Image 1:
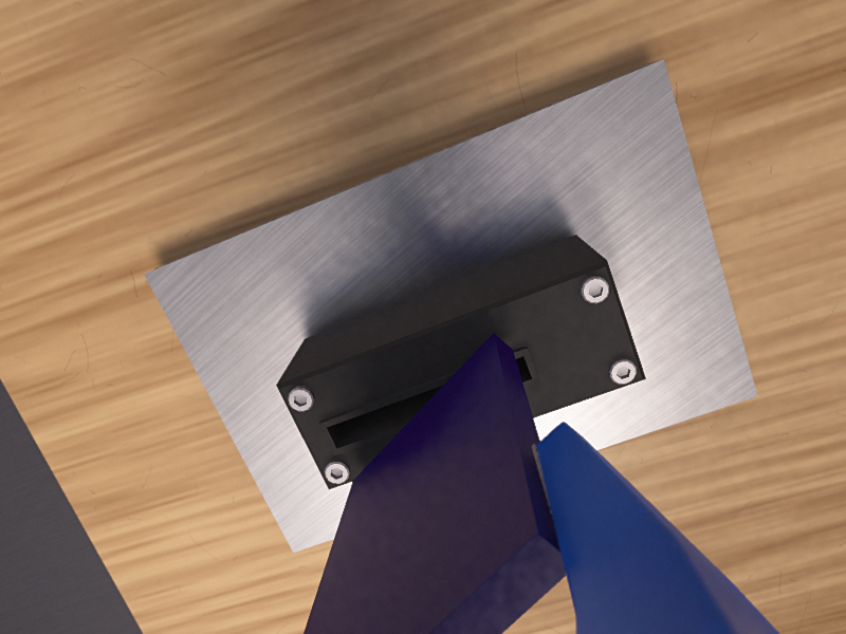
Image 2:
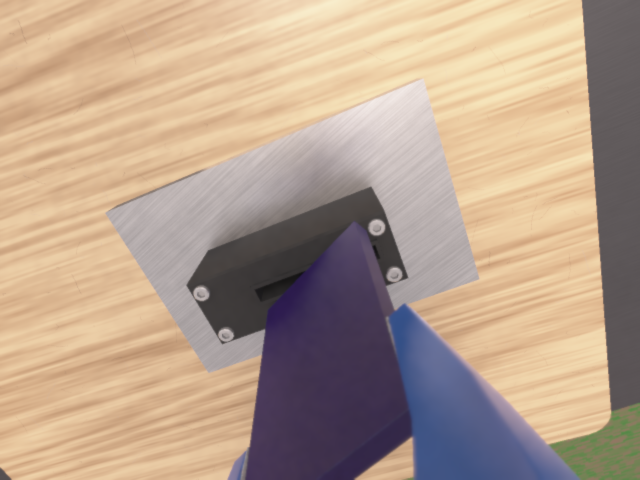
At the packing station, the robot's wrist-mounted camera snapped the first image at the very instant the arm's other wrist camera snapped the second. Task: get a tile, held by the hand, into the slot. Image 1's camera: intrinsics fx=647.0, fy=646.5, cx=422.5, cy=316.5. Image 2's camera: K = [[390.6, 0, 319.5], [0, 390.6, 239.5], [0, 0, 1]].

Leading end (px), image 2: [314, 271]
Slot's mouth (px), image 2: [316, 274]
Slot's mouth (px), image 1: [427, 403]
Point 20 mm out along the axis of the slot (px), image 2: [316, 297]
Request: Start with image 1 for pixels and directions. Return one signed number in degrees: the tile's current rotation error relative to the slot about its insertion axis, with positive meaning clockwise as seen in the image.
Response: -27
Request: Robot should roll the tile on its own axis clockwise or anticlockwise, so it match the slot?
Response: clockwise
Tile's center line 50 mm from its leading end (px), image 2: [319, 352]
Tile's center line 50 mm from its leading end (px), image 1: [420, 517]
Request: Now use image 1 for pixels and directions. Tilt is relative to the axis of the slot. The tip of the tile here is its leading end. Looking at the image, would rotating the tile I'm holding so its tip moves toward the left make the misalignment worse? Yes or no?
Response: No
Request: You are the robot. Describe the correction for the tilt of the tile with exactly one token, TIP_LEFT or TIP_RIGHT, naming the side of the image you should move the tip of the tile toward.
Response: TIP_LEFT
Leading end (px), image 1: [430, 416]
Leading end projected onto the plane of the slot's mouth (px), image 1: [430, 412]
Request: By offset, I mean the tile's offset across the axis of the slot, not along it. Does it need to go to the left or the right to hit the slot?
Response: left
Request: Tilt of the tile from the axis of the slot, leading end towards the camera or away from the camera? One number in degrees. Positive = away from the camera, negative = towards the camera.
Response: +3
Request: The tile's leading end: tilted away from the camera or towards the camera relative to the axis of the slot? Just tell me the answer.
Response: Away
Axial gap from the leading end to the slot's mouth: 2.6 mm
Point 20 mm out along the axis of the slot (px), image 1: [426, 438]
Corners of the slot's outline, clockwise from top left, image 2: [254, 289], [375, 244], [380, 258], [260, 302]
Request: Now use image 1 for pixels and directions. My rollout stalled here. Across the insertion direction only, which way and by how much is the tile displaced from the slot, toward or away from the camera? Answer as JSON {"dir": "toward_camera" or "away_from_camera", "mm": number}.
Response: {"dir": "away_from_camera", "mm": 2.5}
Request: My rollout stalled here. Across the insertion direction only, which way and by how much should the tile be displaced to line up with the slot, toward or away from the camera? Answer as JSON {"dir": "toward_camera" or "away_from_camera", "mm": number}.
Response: {"dir": "toward_camera", "mm": 2.5}
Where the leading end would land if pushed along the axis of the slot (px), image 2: [314, 269]
